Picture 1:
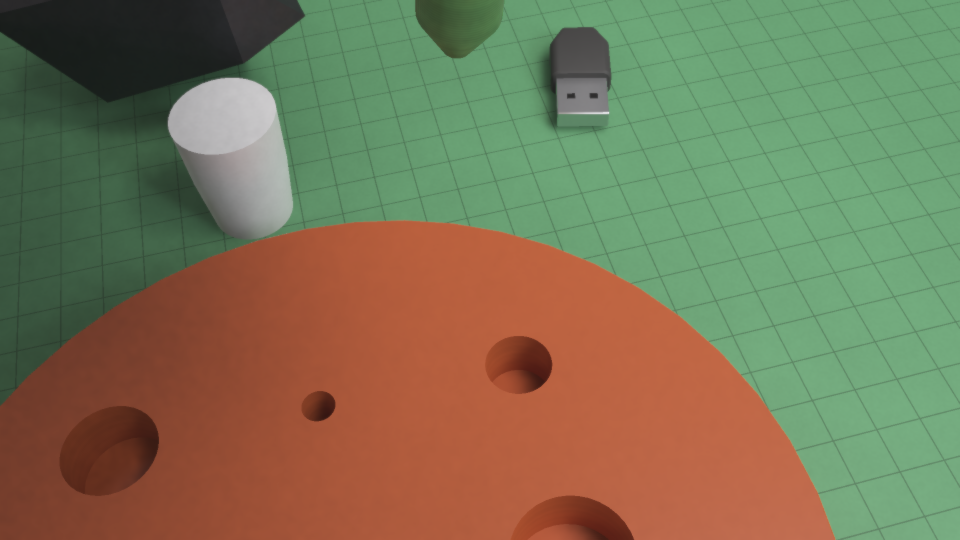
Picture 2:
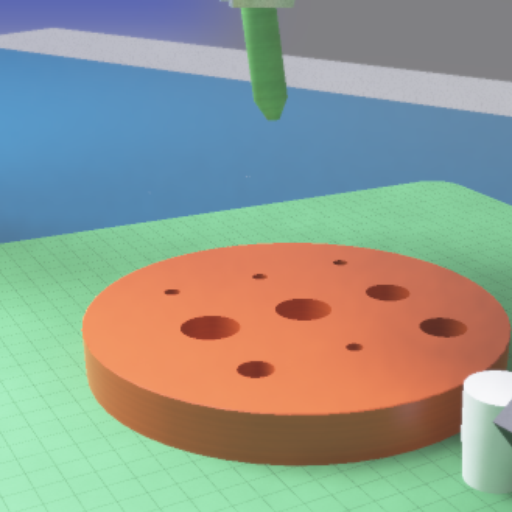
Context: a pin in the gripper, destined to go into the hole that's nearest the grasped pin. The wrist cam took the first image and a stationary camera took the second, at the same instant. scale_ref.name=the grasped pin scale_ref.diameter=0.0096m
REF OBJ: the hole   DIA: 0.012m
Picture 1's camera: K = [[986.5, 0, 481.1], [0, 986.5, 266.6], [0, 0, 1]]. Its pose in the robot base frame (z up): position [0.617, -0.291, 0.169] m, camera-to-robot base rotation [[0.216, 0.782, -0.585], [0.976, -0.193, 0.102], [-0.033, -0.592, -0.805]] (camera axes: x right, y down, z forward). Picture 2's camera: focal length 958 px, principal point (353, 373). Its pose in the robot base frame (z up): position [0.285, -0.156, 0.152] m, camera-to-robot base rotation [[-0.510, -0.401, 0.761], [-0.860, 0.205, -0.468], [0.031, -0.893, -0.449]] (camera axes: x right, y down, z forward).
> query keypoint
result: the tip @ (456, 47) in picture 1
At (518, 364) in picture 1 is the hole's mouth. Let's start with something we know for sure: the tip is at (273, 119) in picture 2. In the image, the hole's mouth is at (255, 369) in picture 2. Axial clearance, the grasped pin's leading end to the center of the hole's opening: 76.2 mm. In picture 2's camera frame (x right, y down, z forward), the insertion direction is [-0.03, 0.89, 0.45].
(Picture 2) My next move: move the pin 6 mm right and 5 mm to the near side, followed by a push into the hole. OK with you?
Not yet. That move goes the wrong way. Swing the pin's rear end 7° right and 5° to the near side, pivoting on its tip. Move the pin 6 mm left and 5 mm to the near side. Then guide it straight in.
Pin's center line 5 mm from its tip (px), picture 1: (458, 16)
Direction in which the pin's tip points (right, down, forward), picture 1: [-0.07, 0.49, 0.87]
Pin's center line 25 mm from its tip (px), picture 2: (261, 26)
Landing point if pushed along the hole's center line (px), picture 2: (275, 362)
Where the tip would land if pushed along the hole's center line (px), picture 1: (479, 380)
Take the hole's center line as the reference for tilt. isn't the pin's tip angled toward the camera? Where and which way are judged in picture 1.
no
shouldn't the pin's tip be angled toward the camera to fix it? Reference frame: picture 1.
yes
